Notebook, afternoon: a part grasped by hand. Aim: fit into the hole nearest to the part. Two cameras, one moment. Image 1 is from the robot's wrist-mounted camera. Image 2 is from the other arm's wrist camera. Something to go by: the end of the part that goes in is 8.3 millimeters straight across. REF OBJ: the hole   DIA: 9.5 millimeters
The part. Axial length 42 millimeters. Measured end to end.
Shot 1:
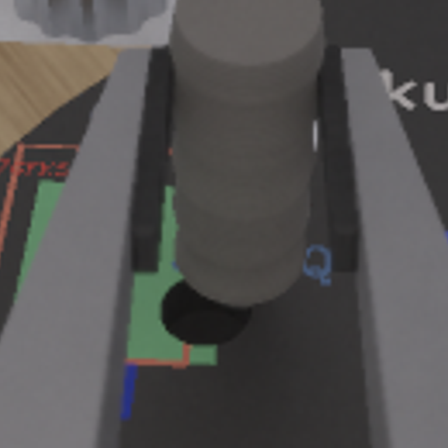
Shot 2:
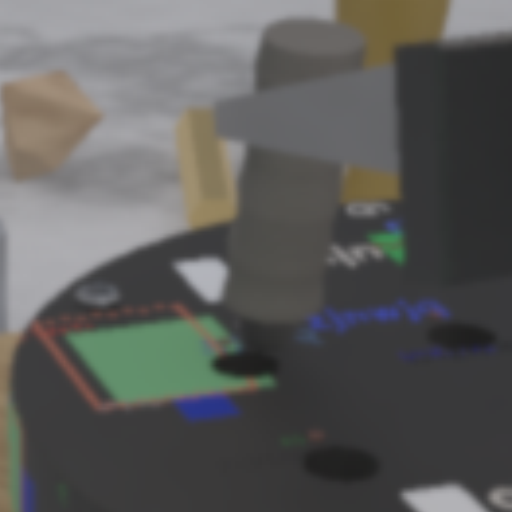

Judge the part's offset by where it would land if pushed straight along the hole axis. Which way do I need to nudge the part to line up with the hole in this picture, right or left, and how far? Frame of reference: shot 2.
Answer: Left, 2.3 mm
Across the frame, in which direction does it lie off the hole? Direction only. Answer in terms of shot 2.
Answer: right
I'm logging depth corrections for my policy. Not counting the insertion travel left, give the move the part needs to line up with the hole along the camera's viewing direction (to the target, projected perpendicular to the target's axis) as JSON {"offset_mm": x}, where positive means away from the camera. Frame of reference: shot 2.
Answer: {"offset_mm": -3.1}
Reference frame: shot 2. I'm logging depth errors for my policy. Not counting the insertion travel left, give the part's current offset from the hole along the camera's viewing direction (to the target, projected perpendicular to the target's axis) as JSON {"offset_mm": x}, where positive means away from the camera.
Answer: {"offset_mm": 3.1}
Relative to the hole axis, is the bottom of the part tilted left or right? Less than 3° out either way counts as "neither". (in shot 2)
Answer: Left
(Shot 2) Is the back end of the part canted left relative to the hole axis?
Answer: No
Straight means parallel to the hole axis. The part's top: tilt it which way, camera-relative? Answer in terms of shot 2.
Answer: Away from the camera.
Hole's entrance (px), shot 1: (205, 309)
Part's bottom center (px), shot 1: (239, 281)
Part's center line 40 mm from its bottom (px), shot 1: (247, 22)
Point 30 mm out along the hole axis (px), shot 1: (197, 100)
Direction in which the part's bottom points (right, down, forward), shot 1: [-0.02, 0.64, 0.77]
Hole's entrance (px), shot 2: (245, 364)
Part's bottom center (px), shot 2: (264, 339)
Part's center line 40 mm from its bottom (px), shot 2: (311, 49)
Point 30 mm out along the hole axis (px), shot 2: (259, 144)
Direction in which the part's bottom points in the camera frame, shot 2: [-0.02, 0.80, 0.60]
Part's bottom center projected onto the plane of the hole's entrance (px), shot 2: (263, 356)
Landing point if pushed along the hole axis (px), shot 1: (239, 296)
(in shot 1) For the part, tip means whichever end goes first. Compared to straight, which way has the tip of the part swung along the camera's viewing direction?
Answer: Away from the camera
